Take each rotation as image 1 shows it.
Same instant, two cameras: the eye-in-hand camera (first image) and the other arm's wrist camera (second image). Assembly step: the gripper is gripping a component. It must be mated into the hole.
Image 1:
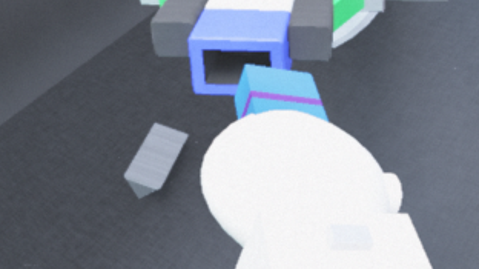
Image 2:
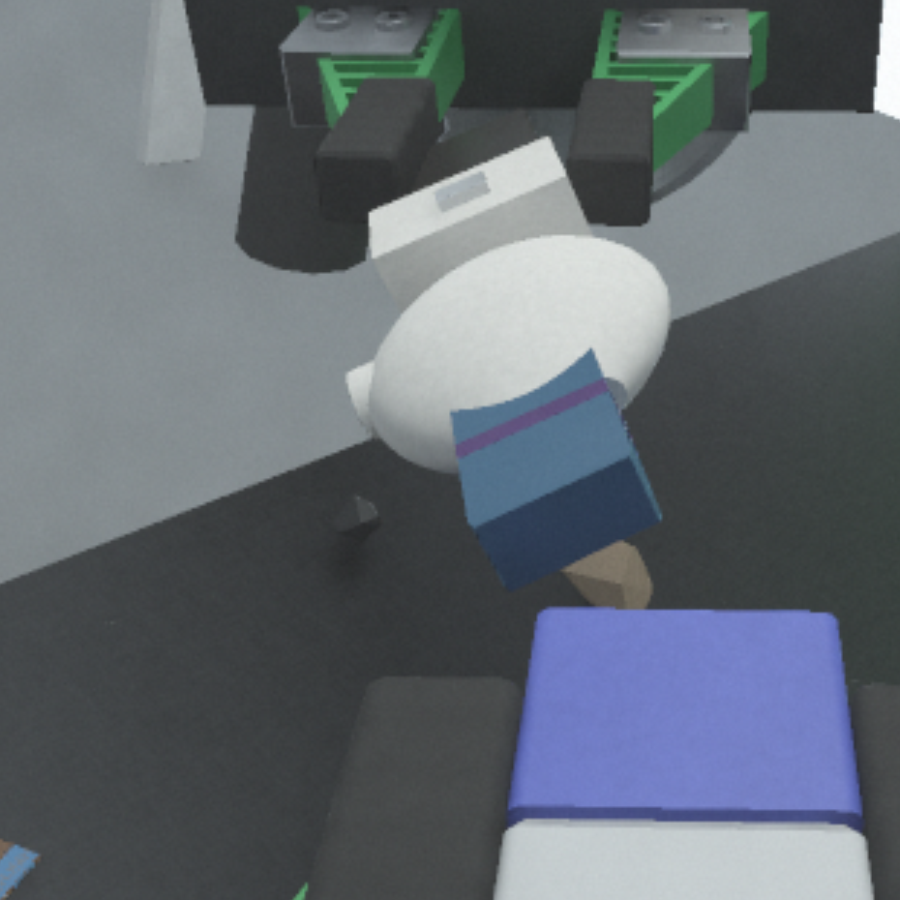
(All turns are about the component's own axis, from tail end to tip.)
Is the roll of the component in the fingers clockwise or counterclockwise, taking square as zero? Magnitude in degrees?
Clockwise, 19 degrees
